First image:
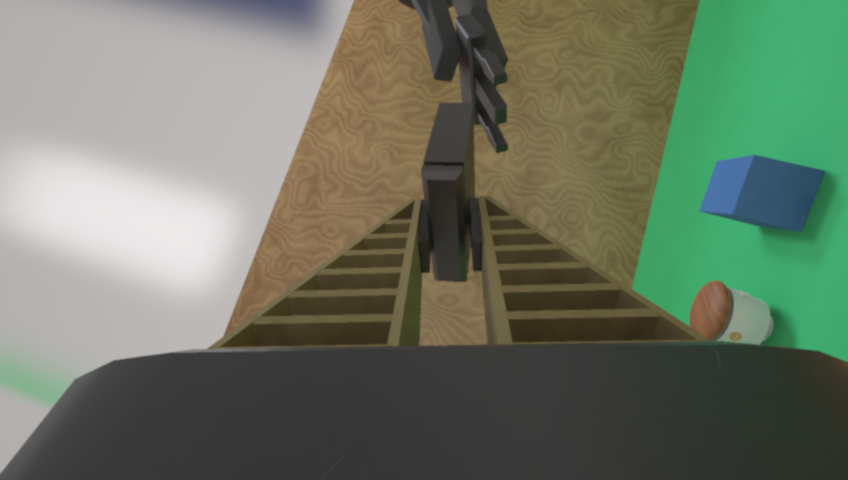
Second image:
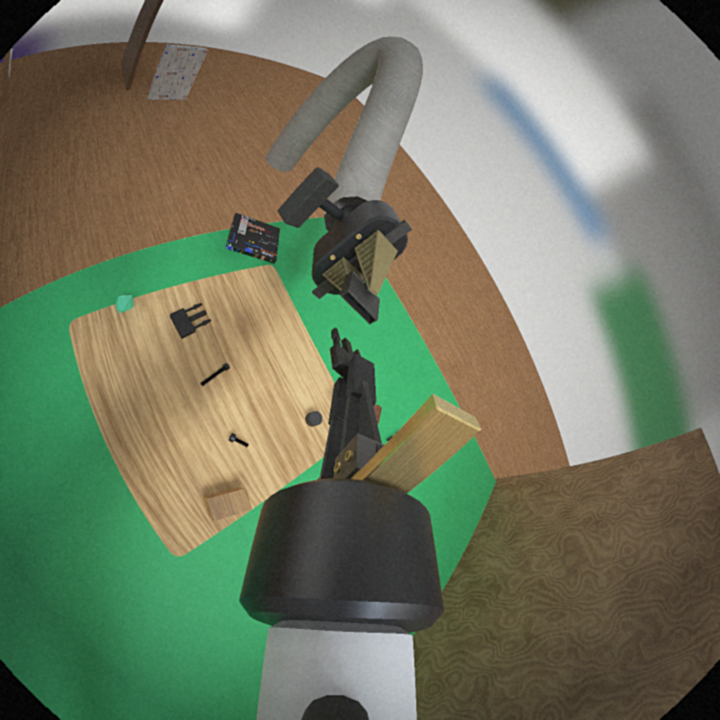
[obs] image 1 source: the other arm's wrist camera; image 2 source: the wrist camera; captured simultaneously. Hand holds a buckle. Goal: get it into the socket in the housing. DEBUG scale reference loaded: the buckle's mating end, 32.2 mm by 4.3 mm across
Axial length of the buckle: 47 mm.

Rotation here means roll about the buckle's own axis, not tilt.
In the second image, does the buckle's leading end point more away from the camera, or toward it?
away
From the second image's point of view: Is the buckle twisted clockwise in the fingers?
yes
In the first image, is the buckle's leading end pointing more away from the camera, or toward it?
toward
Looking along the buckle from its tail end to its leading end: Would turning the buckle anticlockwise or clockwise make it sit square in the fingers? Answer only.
anticlockwise
